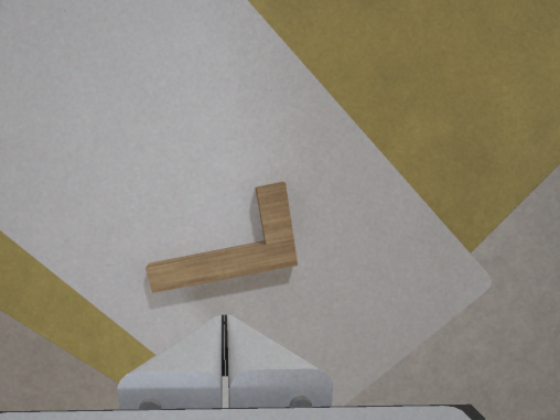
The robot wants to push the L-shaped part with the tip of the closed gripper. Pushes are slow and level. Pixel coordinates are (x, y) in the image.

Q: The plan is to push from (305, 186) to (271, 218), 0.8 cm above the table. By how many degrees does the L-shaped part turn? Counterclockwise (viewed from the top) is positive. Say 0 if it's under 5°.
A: 0
